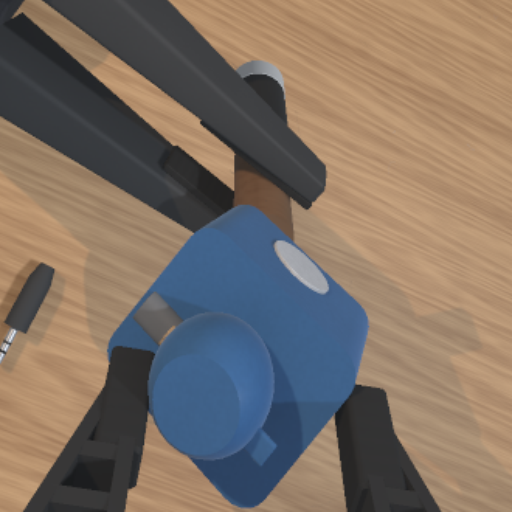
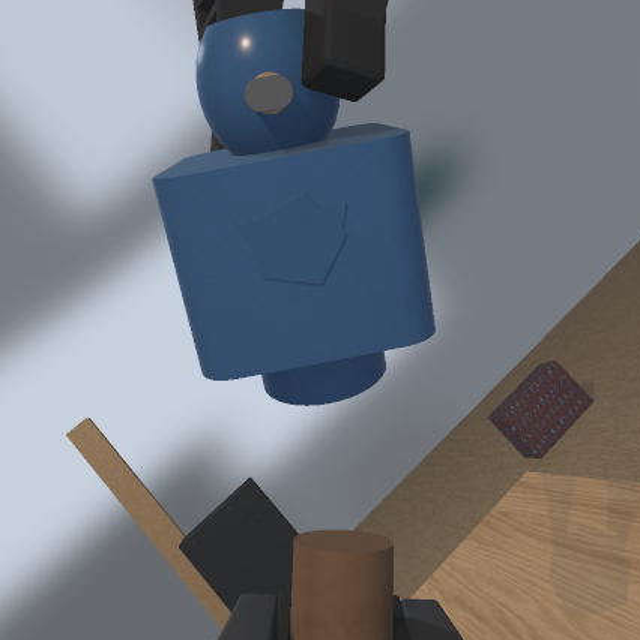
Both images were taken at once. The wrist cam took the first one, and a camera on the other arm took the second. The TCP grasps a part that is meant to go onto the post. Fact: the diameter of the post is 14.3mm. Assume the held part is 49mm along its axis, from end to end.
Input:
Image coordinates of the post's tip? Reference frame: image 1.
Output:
(263, 239)
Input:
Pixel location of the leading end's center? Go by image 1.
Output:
(270, 301)
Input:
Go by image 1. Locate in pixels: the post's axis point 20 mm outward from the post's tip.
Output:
(266, 304)
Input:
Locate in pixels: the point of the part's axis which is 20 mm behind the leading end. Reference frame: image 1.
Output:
(246, 334)
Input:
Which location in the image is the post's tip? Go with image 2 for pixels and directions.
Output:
(343, 540)
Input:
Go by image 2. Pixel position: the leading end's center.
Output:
(325, 374)
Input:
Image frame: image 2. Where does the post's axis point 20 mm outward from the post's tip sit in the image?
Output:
(347, 398)
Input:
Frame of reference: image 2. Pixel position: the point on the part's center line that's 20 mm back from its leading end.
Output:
(300, 245)
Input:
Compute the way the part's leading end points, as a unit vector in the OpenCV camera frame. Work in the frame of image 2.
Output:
[0.17, 0.94, 0.29]
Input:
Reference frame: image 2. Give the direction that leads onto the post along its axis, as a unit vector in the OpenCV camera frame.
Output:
[-0.04, 0.98, -0.20]
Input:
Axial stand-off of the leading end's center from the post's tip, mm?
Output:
23 mm
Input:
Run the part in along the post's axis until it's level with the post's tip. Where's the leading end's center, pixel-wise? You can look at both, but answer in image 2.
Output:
(319, 542)
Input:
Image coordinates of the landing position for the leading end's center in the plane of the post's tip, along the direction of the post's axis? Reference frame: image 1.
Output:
(266, 225)
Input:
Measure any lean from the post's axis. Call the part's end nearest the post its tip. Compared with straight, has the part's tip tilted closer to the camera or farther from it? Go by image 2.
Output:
Farther from the camera.
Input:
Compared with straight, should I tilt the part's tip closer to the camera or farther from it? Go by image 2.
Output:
Closer to the camera.
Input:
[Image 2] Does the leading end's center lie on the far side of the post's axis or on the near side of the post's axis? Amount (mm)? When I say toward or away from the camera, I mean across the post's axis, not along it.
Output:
2 mm to the near side
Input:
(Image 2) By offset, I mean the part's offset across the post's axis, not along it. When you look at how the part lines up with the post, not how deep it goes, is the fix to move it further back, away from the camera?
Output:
Yes
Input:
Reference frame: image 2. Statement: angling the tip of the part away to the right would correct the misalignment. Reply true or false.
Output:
false
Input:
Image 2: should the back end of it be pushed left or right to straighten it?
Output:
right
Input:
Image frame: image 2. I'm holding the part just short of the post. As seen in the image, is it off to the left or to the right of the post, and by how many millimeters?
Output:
To the left, 3 mm
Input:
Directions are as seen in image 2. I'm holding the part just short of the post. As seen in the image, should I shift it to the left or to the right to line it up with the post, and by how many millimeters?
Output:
To the right, 3 mm
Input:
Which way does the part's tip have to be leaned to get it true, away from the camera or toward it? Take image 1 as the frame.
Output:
Toward
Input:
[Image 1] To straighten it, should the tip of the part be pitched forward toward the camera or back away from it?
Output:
The tip should be pitched forward toward the camera.
